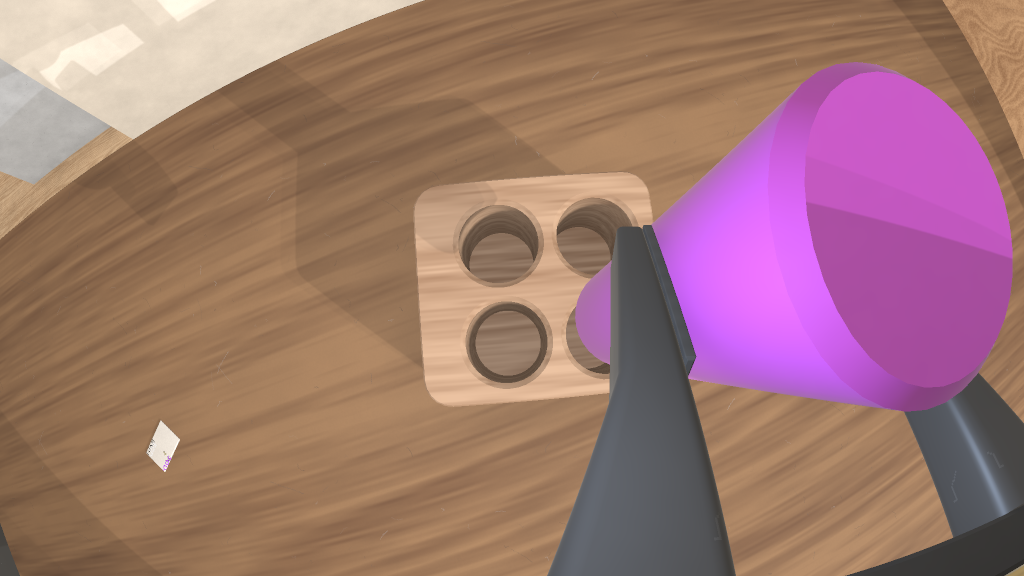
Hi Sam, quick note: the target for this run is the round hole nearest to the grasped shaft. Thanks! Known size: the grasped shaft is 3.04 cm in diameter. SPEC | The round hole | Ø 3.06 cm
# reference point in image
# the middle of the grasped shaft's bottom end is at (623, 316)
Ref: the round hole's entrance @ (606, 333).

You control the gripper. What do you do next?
Move the grasped shaft 1.3 mm right and 4.1 mm toward the bottom of the picture. Then guide it straight in.

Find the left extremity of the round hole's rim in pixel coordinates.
(566, 333)

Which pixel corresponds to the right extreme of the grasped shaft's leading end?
(664, 316)

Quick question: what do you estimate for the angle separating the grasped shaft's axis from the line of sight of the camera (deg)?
13

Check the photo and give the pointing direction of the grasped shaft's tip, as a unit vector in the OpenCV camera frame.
[0.00, 0.12, 0.99]

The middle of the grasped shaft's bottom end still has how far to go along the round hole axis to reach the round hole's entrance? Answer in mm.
Hard to tell from nearly end-on: probably 22 to 41 mm. A side view would help.

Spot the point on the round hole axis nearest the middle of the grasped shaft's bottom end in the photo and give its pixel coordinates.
(628, 329)

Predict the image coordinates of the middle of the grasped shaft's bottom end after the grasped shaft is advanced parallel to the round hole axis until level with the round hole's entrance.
(603, 322)

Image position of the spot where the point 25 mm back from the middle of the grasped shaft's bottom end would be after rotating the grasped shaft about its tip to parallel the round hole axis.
(644, 310)

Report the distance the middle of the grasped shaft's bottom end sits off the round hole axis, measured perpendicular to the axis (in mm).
4.3
